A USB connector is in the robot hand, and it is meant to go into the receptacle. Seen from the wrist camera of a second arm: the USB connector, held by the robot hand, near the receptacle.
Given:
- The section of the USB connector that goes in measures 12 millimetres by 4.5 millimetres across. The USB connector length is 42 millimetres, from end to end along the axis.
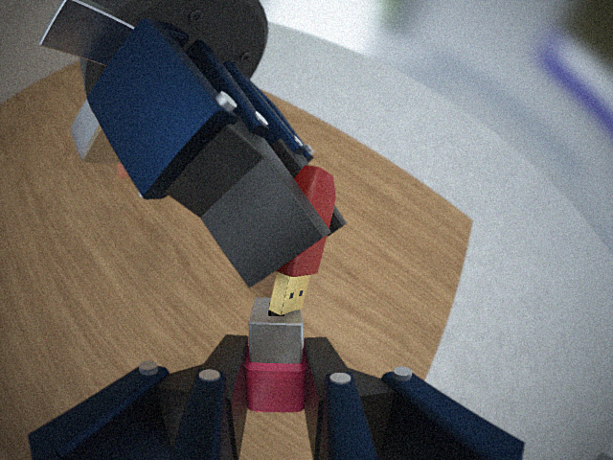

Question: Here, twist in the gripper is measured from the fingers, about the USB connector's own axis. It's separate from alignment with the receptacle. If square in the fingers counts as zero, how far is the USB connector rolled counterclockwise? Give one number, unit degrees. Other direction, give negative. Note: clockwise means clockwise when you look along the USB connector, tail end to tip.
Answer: -14
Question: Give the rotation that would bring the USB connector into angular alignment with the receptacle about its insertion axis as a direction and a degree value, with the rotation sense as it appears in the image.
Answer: anticlockwise 35 deg
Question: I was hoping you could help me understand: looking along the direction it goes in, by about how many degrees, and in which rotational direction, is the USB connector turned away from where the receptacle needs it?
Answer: 35° clockwise
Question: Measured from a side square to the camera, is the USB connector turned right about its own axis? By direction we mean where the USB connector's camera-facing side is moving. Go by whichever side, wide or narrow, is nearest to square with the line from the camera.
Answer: no
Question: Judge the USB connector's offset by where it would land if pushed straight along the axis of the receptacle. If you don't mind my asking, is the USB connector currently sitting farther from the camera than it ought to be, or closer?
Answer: closer
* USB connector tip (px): (285, 309)
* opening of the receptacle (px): (276, 309)
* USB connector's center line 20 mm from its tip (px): (301, 244)
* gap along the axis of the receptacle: 1.3 mm
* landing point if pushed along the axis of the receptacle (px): (285, 313)
